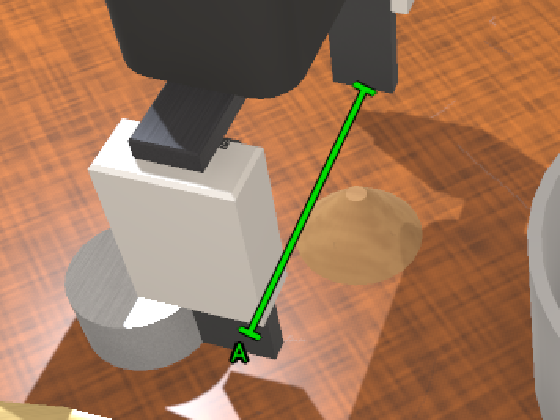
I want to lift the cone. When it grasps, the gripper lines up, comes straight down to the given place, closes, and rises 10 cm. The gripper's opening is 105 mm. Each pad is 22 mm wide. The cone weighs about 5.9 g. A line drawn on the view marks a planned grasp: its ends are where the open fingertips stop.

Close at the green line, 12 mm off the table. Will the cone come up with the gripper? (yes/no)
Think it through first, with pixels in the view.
Open fingertips: (249, 333) and (364, 88)
Way in: clear.
The fingers overlap it by 7 mm from their tips.
They meet a corner or a slope.
That's too steep for friction to hold.
Answer: no
